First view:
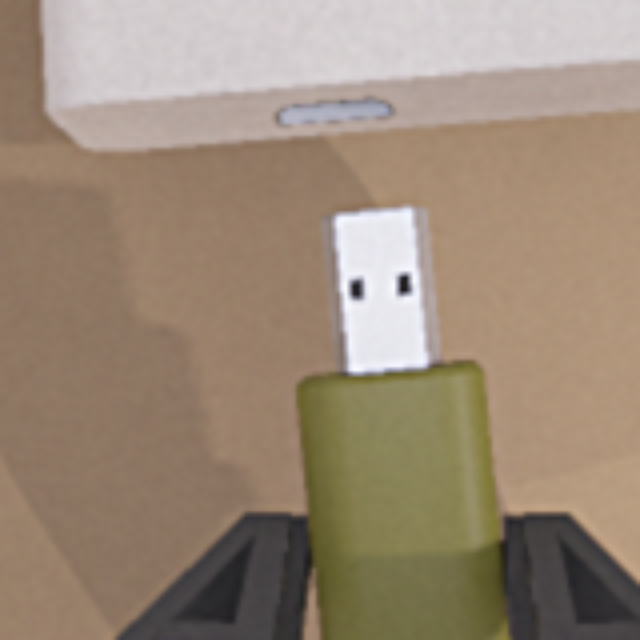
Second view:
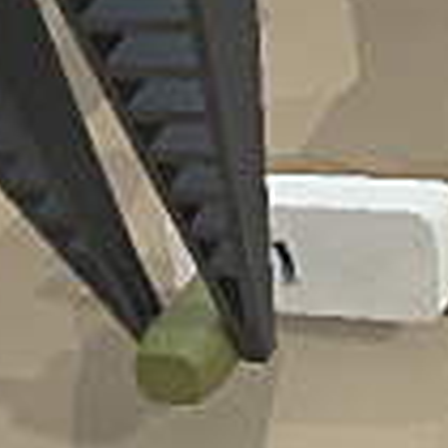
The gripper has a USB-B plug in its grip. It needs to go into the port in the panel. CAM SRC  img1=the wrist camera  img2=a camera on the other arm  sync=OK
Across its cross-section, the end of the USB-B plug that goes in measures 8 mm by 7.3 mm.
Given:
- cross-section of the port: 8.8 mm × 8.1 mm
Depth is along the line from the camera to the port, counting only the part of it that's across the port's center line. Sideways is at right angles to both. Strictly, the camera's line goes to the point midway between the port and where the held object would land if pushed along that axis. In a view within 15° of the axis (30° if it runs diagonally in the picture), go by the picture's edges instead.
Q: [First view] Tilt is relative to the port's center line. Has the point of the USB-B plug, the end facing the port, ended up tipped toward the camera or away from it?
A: Toward the camera

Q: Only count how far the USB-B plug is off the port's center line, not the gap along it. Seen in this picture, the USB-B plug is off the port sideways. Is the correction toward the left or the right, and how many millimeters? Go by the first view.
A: Toward the left, 2 mm

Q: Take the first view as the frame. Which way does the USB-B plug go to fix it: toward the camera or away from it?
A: Away from the camera, 4 mm.
